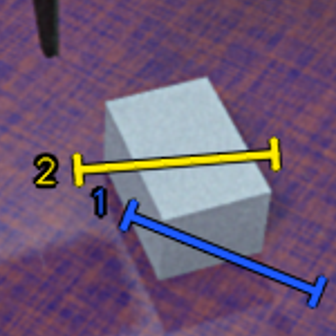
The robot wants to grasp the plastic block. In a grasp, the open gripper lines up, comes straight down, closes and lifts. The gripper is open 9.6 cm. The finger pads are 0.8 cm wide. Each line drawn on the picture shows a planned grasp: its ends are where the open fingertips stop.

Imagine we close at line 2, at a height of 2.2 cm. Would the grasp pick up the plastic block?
Yes
